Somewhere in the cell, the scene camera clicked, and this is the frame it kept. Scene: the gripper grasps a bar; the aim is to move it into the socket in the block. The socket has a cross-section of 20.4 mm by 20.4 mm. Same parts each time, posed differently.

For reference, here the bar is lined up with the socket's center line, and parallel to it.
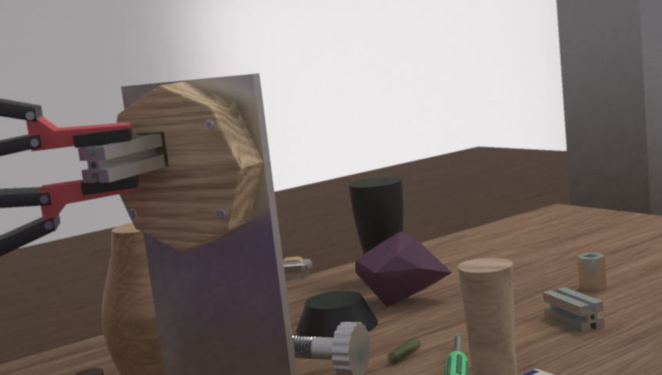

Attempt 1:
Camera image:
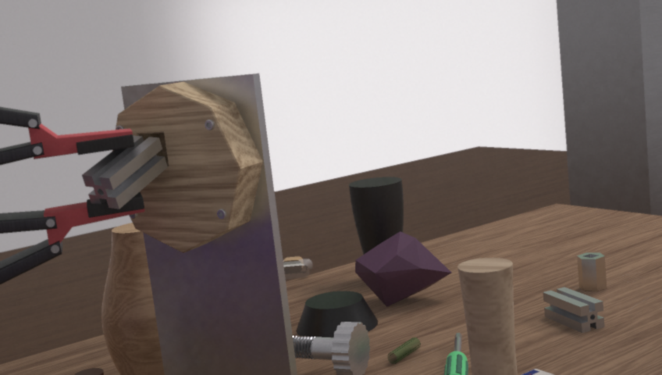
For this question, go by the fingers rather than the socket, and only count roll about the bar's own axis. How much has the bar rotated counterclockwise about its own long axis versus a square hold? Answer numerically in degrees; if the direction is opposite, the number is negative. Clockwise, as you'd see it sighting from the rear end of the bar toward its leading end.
-8
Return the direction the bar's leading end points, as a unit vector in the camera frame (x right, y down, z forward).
[0.43, -0.51, 0.74]

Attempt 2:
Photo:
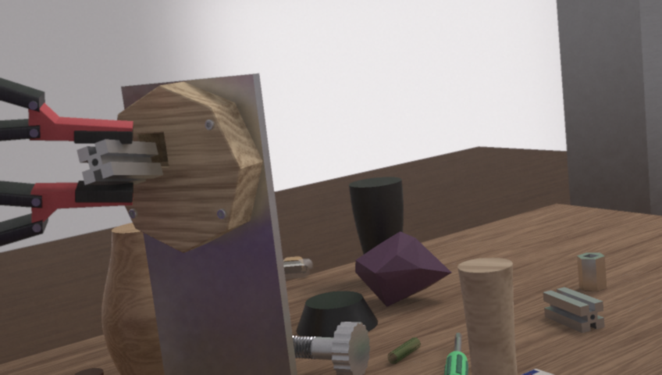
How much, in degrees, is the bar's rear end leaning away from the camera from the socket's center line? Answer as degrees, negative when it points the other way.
-9
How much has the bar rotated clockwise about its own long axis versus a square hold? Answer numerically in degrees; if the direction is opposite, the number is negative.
-24
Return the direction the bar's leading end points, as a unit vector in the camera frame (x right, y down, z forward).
[0.39, -0.01, 0.92]

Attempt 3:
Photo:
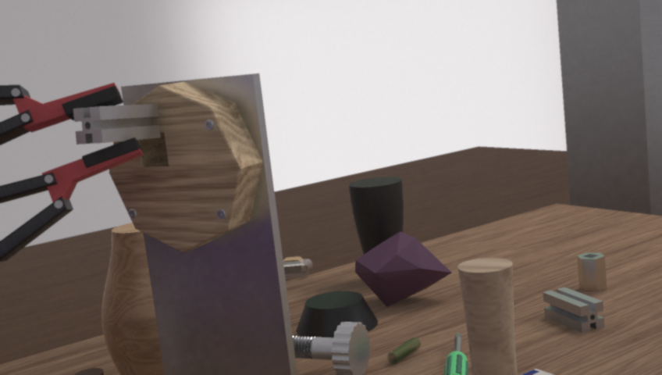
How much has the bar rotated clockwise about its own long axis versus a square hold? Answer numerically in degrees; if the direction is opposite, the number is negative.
17
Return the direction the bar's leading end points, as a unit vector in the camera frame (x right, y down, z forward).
[0.50, -0.11, 0.86]
